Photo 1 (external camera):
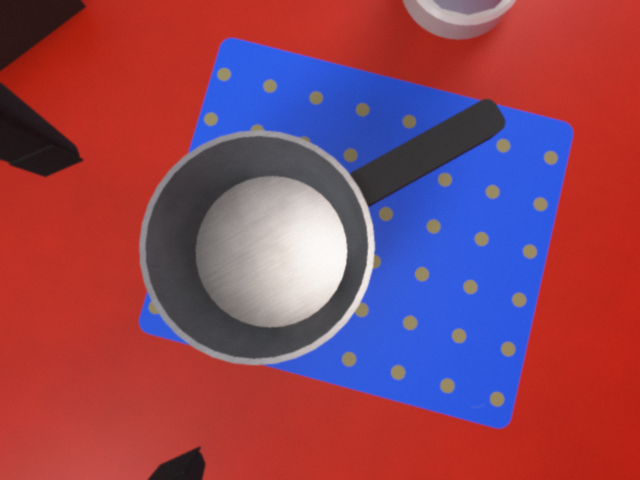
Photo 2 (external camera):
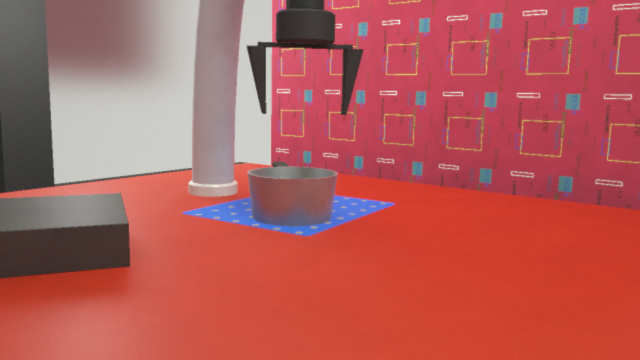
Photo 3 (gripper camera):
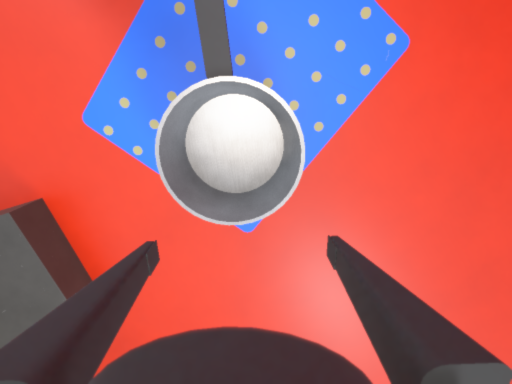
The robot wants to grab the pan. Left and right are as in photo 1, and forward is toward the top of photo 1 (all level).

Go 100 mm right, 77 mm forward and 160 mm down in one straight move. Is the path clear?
No.
